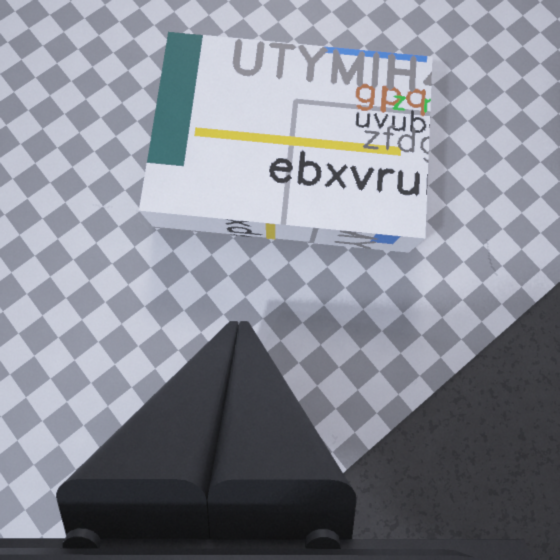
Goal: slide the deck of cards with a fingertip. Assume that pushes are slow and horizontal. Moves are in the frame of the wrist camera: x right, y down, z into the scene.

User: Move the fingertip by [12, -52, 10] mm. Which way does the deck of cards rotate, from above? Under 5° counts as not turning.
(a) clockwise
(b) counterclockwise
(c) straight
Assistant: c
